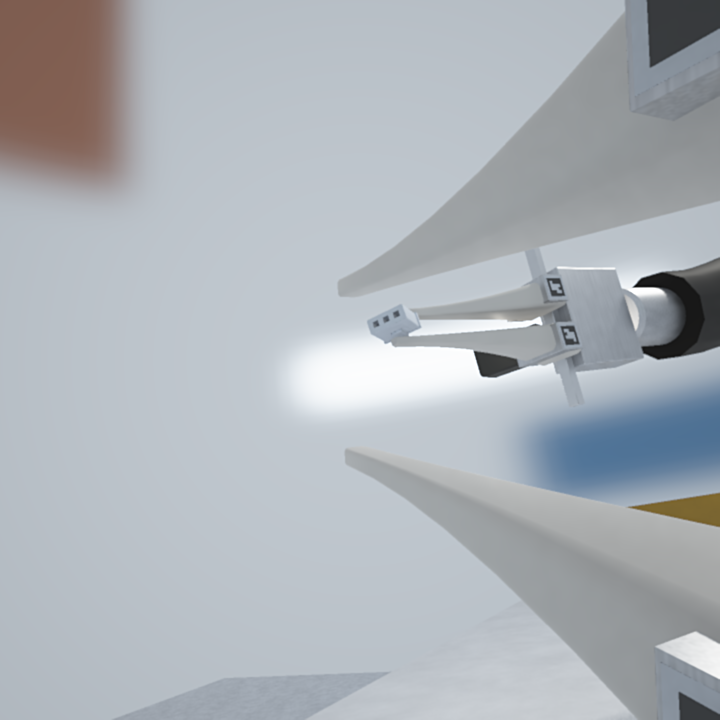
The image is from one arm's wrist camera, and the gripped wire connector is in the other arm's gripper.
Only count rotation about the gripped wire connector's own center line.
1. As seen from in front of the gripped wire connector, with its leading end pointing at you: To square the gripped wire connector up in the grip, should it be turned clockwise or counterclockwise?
clockwise
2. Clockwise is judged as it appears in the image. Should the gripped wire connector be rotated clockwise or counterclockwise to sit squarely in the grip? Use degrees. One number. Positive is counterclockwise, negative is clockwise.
-8
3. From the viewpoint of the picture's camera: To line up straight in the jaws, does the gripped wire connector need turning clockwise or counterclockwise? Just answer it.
clockwise
